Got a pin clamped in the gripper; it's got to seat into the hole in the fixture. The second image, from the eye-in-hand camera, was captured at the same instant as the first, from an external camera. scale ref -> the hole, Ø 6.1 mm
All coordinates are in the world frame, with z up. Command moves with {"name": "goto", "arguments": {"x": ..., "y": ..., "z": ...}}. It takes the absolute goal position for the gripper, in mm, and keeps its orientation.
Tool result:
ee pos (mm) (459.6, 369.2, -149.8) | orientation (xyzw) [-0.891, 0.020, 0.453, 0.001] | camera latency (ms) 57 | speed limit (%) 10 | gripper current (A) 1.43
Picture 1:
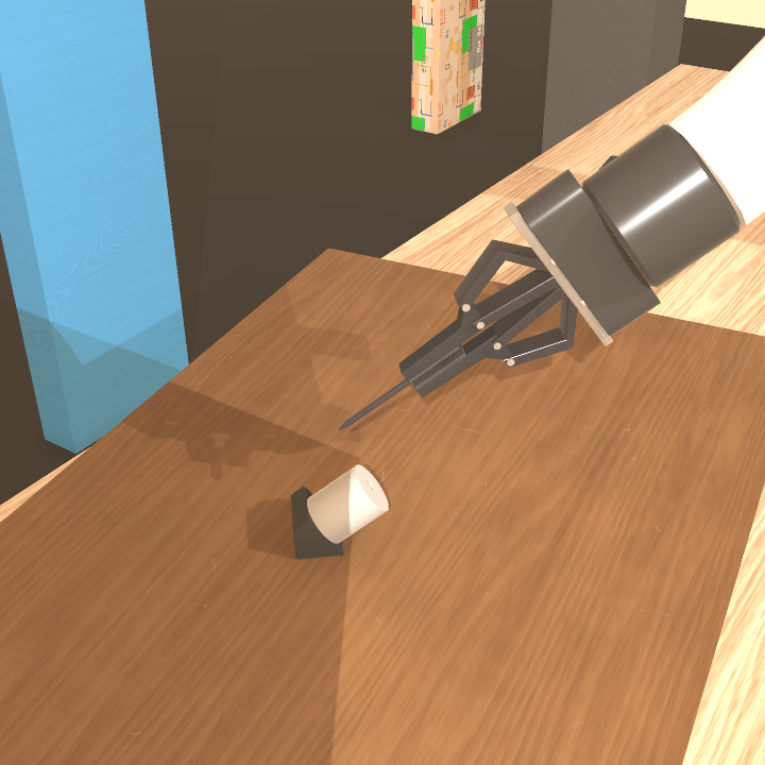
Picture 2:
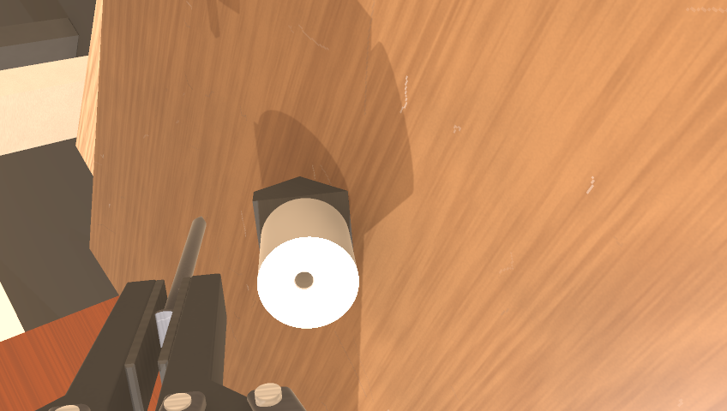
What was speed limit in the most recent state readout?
10%
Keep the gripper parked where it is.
{"name": "goto", "arguments": {"x": 459.6, "y": 369.2, "z": -149.8}}
